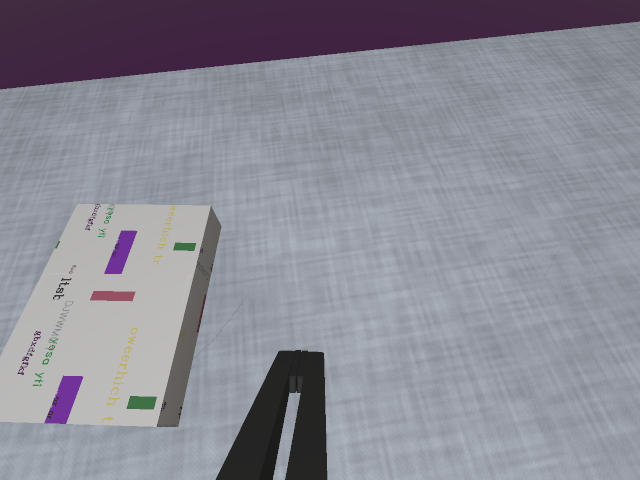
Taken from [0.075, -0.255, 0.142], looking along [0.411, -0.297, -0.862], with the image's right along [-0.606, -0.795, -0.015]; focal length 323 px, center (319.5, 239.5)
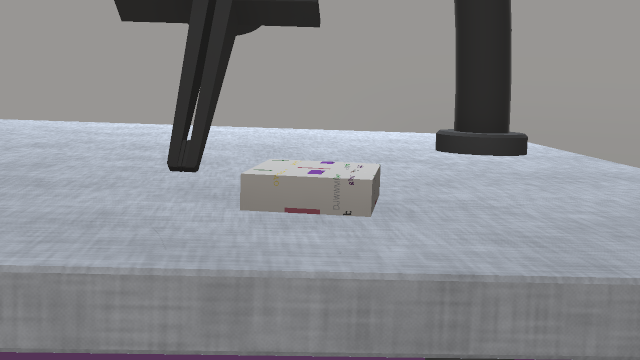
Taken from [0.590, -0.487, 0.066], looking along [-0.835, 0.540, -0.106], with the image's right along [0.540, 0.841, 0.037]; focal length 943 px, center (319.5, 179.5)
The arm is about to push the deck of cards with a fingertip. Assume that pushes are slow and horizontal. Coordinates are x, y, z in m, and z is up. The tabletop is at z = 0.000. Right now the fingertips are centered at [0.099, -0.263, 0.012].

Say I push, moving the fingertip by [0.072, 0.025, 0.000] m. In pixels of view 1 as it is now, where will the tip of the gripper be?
[163, 261]

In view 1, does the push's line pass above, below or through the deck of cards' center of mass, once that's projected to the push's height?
Above it

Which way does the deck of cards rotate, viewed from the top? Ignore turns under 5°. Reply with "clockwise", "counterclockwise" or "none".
counterclockwise

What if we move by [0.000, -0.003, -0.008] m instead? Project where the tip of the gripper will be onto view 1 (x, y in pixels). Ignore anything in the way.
[308, 356]

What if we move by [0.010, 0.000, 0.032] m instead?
[276, 310]
